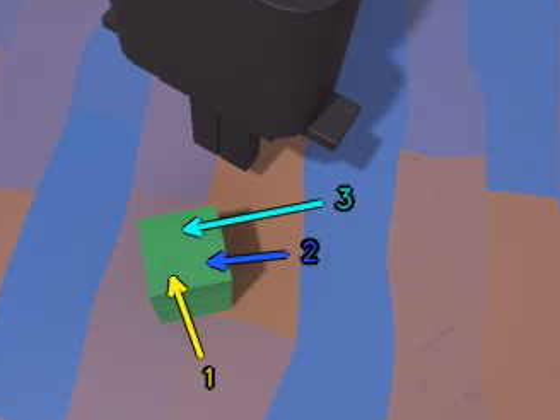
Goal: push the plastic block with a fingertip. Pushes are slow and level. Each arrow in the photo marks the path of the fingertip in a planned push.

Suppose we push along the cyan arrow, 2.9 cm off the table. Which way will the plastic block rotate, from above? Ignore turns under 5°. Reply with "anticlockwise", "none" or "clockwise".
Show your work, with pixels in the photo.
The push goes from (320, 203) to (185, 229).
In the photo, it goes mostly left.
The center of mass is at (187, 267). Projected to the push's height, it's at (185, 260).
The push's line passes above the center of mass.
Pushing left, above the center of mass, turns it counterclockwise.
Answer: anticlockwise
